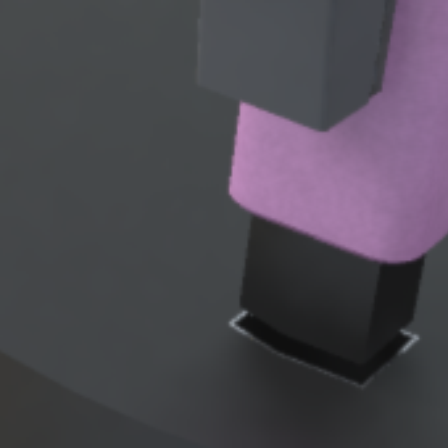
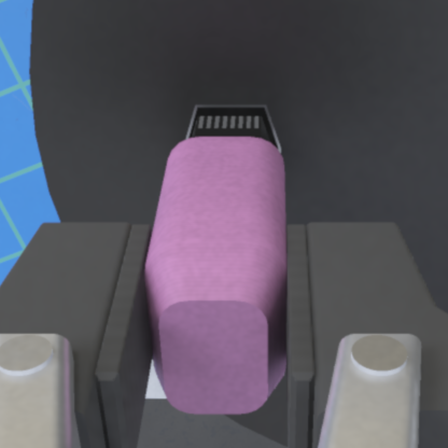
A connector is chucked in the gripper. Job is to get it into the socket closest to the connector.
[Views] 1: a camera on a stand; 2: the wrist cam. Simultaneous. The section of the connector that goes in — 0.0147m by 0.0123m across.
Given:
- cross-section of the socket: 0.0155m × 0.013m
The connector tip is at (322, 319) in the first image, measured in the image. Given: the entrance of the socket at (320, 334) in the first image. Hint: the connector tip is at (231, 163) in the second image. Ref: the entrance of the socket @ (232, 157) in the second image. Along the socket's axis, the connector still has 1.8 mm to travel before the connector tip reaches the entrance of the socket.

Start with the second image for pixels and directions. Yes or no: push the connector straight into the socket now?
Yes. It's lined up and straight, so push it straight in.

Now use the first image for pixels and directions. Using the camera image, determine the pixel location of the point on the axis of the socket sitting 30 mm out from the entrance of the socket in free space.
(364, 53)

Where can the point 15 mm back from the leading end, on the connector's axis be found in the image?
(345, 183)

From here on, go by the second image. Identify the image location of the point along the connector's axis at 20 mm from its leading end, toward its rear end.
(224, 242)

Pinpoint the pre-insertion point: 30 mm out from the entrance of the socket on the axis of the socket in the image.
(221, 280)

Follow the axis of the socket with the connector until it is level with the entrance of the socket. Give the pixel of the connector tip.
(231, 157)

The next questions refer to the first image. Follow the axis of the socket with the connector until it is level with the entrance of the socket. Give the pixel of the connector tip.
(320, 334)
